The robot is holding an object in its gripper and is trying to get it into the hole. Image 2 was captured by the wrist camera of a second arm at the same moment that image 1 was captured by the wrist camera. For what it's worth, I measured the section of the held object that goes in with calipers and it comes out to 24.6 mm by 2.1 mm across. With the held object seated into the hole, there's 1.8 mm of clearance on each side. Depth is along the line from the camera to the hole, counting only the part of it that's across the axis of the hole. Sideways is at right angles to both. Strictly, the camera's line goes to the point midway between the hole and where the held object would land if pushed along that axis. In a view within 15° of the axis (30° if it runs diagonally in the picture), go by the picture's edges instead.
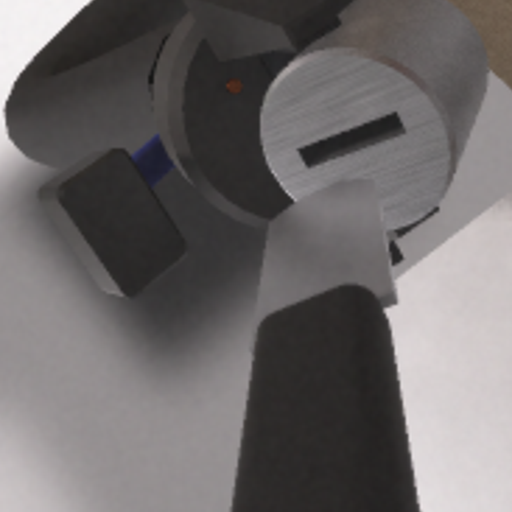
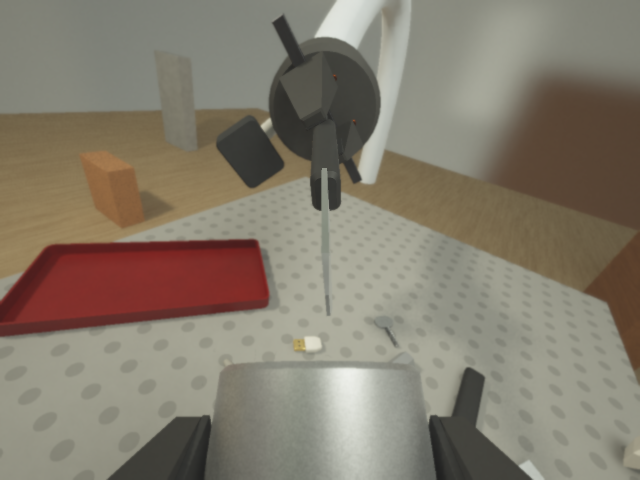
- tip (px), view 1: x=322, y=190
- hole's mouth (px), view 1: x=350, y=141
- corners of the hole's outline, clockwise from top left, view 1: x=296, y=149, x=396, y=111, x=407, y=133, x=307, y=168
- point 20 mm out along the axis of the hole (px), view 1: x=322, y=182
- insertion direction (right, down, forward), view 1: [0.34, -0.46, 0.82]
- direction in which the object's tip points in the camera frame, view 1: [0.01, -0.33, 0.94]
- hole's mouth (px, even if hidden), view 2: x=313, y=367
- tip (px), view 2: x=327, y=306
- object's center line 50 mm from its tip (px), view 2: x=326, y=204
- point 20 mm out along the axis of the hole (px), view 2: x=314, y=292
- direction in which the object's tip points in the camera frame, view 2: [-0.01, 0.65, -0.76]
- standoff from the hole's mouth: 15.0 mm
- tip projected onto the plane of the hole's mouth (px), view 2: x=328, y=366
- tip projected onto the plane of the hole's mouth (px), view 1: x=343, y=159

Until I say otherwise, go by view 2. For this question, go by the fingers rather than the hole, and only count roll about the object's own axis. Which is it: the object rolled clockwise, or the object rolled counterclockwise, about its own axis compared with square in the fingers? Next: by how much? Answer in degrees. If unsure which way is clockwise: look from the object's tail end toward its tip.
counterclockwise, 24.2 degrees

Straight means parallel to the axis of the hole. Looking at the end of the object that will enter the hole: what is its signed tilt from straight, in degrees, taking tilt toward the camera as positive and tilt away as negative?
21.6°

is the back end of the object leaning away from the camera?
yes

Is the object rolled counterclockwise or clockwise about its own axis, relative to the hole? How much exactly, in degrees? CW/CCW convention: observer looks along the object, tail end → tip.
clockwise, 3.8 degrees

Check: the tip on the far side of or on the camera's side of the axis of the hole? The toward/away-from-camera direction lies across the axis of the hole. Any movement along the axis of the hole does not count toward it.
camera's side

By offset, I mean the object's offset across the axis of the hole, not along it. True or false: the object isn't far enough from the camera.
True

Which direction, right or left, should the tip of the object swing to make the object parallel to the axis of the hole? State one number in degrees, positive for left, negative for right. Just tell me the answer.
-0.4

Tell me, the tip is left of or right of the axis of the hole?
right
